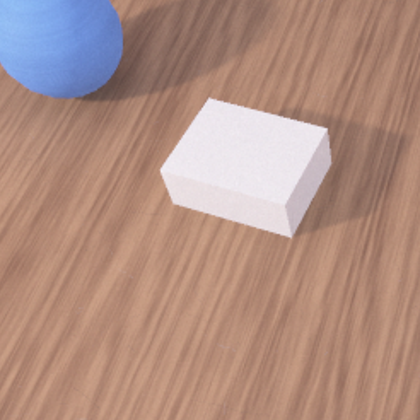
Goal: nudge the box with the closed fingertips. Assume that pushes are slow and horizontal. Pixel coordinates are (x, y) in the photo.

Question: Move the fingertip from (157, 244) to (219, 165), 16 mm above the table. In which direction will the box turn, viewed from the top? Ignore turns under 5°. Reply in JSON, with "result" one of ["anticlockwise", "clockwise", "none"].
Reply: {"result": "clockwise"}
